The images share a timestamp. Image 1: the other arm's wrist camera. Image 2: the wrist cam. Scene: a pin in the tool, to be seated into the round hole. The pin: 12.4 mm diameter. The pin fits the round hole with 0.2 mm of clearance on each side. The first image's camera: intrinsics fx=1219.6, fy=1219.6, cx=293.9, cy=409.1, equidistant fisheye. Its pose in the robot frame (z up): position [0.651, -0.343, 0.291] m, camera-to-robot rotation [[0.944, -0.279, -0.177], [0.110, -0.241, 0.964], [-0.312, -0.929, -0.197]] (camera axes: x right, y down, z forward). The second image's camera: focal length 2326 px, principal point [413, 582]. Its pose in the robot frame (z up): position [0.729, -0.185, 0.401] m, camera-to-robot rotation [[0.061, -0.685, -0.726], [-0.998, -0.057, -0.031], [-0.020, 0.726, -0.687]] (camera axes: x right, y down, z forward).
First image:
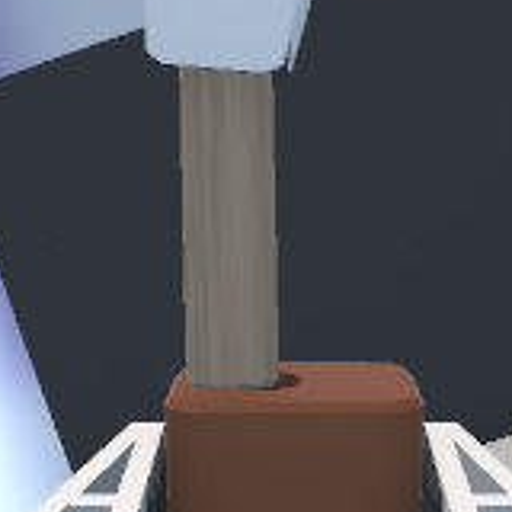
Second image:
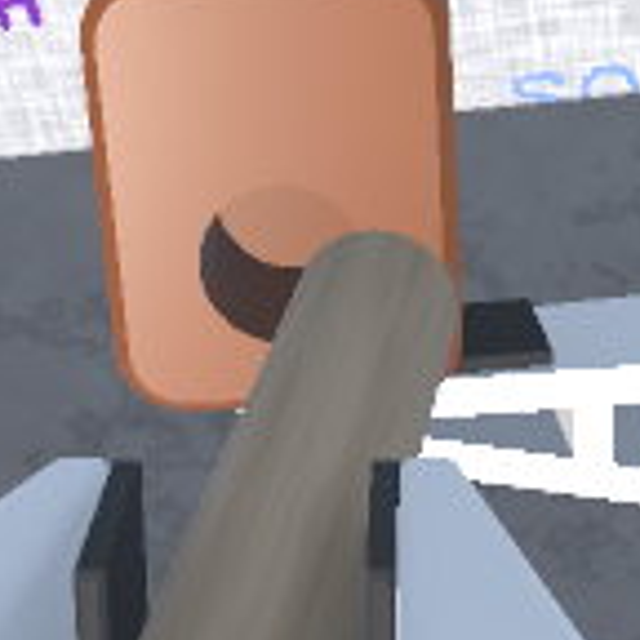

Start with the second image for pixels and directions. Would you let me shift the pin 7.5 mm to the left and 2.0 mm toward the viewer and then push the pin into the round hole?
No. Swing the pin's rear end 7.2 degrees to the right and 2.3 degrees toward the viewer, pivoting on its tip. Then make that move, and push it straight in.
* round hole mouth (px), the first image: [257, 380]
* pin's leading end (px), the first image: [233, 385]
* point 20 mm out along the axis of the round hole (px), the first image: [256, 237]
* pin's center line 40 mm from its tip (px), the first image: [226, 87]
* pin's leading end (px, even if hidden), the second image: [378, 303]
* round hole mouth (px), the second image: [282, 265]
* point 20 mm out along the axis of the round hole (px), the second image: [268, 369]
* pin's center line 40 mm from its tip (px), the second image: [286, 558]
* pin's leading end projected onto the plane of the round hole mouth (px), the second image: [379, 298]
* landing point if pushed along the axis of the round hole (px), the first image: [233, 392]
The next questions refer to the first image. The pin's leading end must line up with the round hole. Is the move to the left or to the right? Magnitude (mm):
right, 3.3 mm
